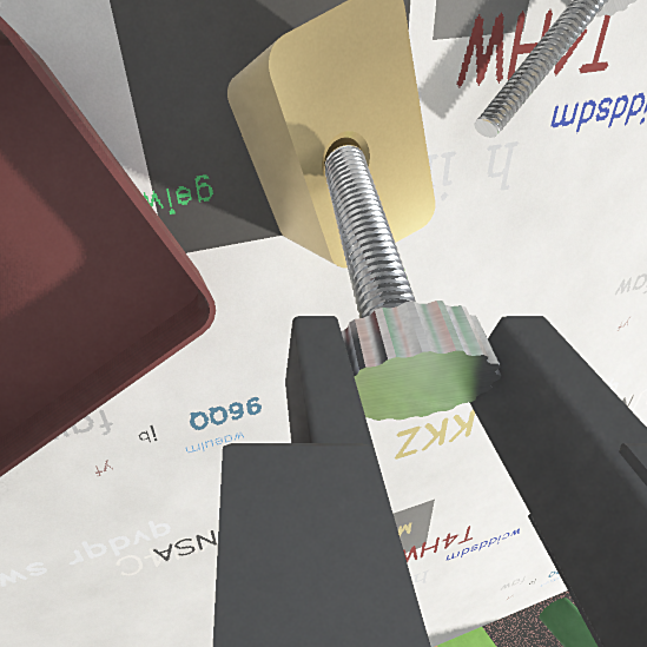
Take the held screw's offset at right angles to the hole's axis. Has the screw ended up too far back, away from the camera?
No

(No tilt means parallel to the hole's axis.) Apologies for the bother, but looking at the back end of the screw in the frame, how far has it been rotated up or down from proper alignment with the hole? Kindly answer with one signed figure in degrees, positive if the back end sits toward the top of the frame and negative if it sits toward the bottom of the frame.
-29.8°

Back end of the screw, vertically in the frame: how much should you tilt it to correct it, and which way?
29.8°, up

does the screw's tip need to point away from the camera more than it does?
no

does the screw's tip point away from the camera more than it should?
yes

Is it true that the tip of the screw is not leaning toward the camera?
Yes
